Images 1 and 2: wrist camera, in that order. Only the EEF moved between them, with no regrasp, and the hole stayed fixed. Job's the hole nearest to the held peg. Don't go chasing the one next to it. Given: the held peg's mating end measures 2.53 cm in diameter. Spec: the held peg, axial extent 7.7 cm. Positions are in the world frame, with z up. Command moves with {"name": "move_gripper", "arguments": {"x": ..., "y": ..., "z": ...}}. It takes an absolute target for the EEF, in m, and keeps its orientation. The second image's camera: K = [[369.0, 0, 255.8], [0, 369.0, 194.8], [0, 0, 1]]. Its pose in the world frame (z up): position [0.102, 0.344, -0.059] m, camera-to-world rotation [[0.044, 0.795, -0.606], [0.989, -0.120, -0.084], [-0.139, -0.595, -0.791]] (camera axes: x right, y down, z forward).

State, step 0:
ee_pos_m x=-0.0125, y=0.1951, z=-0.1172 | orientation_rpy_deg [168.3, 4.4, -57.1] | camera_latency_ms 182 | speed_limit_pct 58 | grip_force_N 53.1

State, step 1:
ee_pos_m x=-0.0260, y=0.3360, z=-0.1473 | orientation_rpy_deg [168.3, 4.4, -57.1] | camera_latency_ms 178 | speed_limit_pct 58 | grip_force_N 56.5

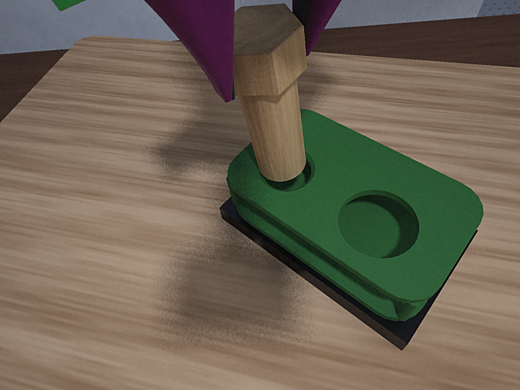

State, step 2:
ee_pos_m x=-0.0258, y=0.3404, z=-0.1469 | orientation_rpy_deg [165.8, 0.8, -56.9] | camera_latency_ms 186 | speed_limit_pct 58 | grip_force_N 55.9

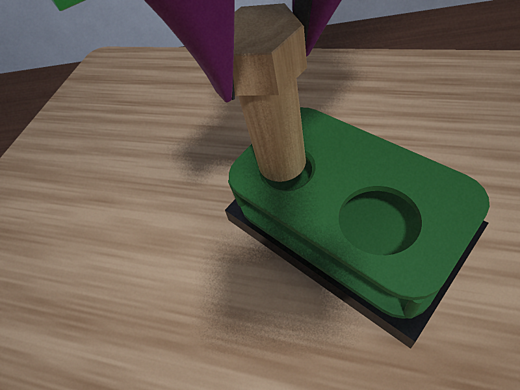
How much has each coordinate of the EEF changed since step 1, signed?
x=0.0002, y=0.0044, z=0.0004

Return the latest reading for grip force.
55.9 N

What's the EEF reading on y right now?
0.3404

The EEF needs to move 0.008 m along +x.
{"name": "move_gripper", "arguments": {"x": -0.0178, "y": 0.3404, "z": -0.1469}}
